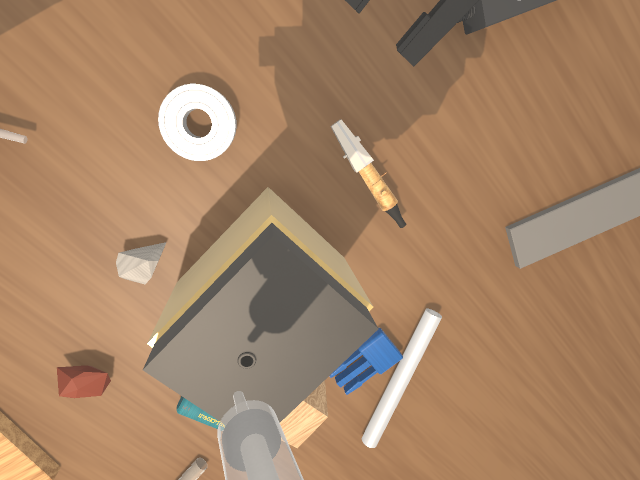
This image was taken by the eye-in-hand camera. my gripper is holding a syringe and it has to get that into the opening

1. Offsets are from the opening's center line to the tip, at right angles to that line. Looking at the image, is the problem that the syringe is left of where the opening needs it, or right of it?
It's left of it.

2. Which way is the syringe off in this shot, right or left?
It's off to the left.

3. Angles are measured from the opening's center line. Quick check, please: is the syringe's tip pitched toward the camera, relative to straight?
No
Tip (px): (238, 395)
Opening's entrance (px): (246, 361)
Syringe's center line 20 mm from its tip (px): (247, 424)
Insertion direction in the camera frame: [-0.14, -0.29, 0.95]
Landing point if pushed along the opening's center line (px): (240, 362)
